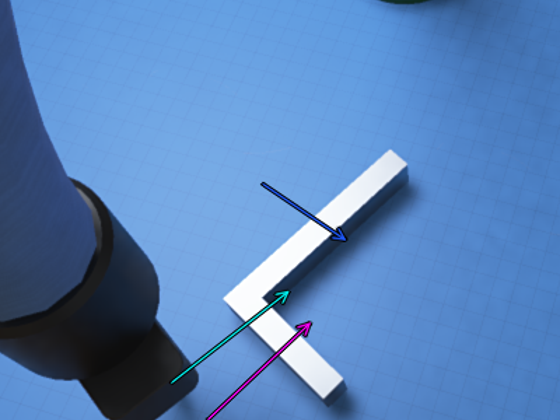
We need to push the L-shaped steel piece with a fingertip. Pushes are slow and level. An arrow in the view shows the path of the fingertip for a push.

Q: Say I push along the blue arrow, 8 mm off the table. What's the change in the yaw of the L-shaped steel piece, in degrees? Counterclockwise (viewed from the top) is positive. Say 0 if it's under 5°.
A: -20
